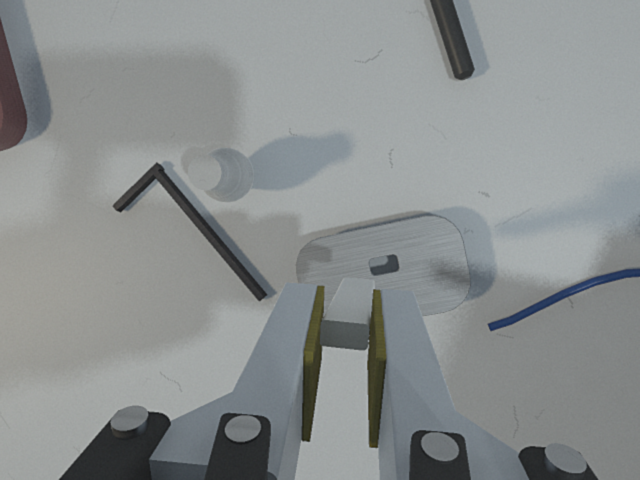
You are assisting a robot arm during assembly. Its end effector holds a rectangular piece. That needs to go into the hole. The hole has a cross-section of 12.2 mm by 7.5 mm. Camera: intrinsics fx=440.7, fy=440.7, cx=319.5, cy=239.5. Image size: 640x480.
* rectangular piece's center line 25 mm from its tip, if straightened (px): (352, 305)

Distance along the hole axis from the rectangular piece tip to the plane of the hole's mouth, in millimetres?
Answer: Can't tell exactly from nearly end-on: roughly 40 to 60 mm. A look from the side would help.
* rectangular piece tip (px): (358, 287)
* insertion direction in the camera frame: [0.15, -0.10, 0.98]
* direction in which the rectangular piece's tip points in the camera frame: [0.14, -0.09, 0.99]
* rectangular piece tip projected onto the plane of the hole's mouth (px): (364, 266)
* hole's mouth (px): (384, 265)
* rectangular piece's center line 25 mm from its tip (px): (352, 305)
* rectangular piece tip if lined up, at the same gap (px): (383, 285)
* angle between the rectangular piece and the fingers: 15 degrees

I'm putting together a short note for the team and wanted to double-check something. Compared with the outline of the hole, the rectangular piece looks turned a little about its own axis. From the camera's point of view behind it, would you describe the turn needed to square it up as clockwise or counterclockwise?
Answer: Counterclockwise

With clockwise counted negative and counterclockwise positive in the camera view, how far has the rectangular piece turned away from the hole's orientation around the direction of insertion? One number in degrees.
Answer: -16°

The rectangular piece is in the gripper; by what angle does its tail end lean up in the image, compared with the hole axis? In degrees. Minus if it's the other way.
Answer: 0

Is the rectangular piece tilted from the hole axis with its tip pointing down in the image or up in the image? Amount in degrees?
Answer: 0 degrees
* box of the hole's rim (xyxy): [369, 254, 399, 275]
